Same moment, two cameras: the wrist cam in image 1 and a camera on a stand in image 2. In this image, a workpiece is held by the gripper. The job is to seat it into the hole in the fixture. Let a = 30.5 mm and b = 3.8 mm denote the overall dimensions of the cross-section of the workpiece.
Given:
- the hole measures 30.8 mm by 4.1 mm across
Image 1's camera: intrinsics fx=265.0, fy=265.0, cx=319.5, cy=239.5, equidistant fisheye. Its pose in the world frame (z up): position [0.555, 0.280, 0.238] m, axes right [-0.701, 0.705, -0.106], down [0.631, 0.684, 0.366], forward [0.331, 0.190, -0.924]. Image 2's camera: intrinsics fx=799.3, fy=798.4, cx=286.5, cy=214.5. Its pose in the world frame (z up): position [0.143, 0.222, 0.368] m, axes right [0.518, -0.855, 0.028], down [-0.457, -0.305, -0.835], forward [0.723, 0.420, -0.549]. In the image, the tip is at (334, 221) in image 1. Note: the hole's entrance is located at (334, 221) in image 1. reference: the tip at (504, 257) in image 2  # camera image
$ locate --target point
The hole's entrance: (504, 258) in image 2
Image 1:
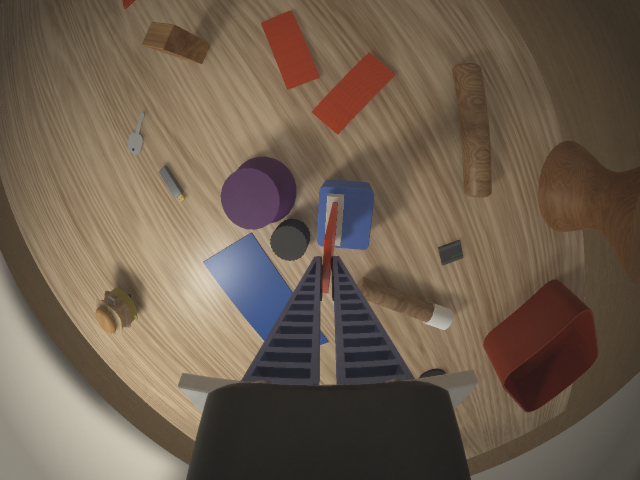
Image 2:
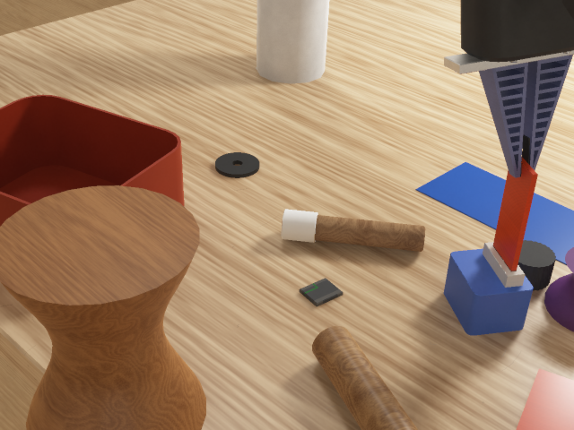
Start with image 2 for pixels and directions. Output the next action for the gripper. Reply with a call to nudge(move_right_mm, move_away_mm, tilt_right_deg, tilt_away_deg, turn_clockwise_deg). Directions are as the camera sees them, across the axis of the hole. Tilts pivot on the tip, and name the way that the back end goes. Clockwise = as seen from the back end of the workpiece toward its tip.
nudge(0.0, 0.2, 0, 0, 0)

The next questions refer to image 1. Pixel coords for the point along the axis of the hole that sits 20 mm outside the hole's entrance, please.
(332, 230)

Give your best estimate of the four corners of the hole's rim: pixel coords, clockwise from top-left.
(332, 201), (338, 202), (335, 240), (330, 240)

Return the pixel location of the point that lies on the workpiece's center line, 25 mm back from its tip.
(332, 232)

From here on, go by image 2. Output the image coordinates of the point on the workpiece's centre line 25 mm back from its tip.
(510, 227)

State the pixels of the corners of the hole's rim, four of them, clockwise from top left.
(492, 245), (498, 244), (516, 271), (510, 271)

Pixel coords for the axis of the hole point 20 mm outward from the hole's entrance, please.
(509, 234)

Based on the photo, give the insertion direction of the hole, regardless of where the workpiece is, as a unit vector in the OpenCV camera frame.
[-0.03, 0.84, 0.55]

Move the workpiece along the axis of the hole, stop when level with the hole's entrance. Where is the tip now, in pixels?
(504, 258)

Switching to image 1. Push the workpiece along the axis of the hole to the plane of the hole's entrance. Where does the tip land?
(334, 221)
